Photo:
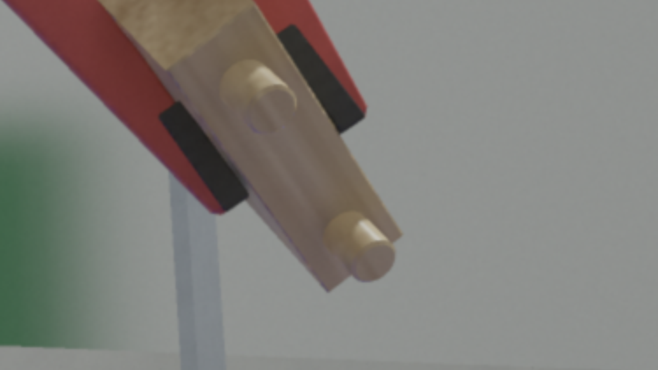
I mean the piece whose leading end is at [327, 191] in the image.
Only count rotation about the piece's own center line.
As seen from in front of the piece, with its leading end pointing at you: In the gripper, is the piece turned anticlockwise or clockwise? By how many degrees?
anticlockwise, 4.6°
